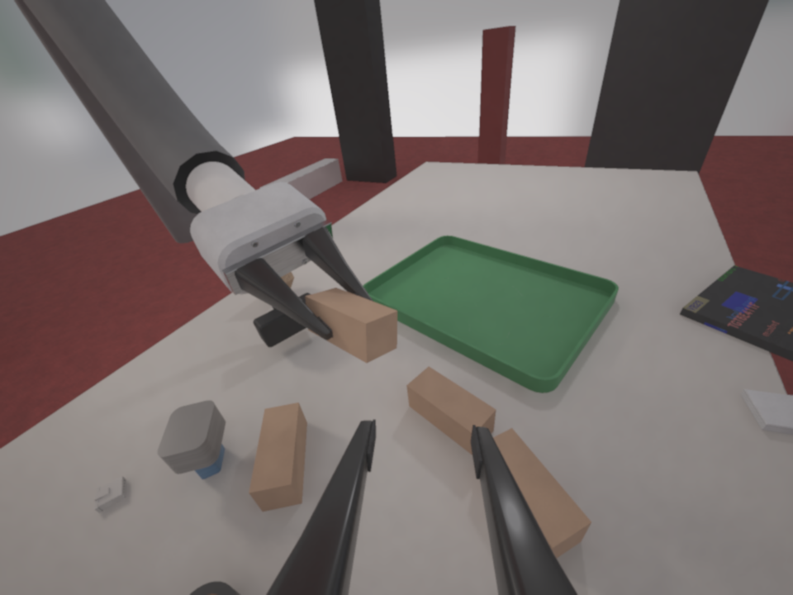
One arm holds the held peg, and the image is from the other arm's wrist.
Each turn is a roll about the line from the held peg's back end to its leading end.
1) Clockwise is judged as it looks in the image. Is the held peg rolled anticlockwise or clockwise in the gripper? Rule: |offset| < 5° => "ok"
Clockwise
